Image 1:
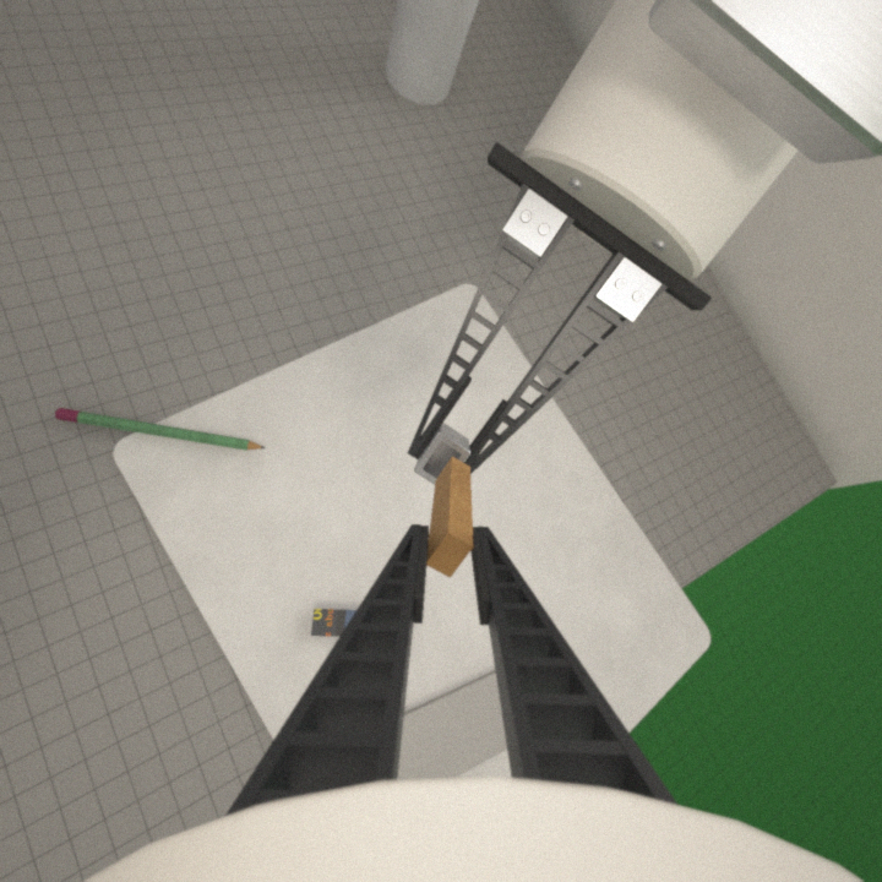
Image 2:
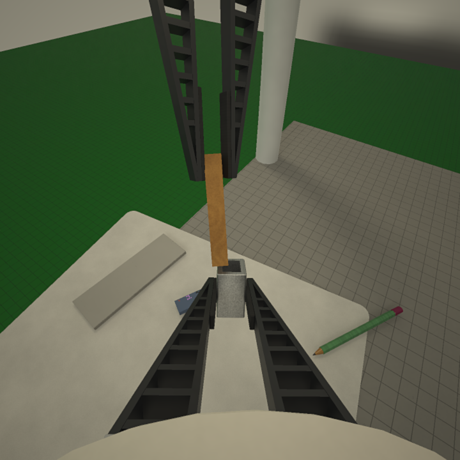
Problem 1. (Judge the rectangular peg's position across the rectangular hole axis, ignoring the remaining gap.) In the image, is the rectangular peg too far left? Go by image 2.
Yes

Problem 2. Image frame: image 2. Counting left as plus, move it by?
-6 mm

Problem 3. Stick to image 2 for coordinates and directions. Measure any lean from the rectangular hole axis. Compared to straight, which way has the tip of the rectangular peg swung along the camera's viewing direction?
Toward the camera

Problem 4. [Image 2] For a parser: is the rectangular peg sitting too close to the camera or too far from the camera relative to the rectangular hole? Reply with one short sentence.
It is too far from the camera.

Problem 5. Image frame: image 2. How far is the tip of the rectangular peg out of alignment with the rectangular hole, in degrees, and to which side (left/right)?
5 degrees, right
